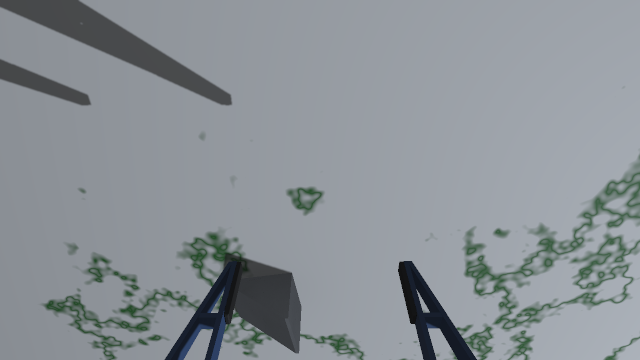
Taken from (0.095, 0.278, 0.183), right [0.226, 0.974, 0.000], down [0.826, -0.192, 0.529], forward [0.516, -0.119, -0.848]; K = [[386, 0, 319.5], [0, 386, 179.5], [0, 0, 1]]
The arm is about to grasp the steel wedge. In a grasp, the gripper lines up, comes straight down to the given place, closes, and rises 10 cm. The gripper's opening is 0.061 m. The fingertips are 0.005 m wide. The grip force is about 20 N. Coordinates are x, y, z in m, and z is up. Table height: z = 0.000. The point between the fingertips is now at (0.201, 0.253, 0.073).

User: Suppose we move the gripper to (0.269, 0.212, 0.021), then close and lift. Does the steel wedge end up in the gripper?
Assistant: No.

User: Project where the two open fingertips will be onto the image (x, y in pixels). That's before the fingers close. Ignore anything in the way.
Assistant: (229, 295) and (329, 295)

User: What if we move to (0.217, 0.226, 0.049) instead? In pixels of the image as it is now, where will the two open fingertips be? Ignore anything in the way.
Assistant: (206, 263) and (335, 263)

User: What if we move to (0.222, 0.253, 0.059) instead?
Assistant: (262, 276) and (398, 275)

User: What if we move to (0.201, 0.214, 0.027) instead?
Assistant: (183, 213) and (304, 213)

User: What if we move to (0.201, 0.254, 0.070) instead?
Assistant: (244, 260) and (398, 260)
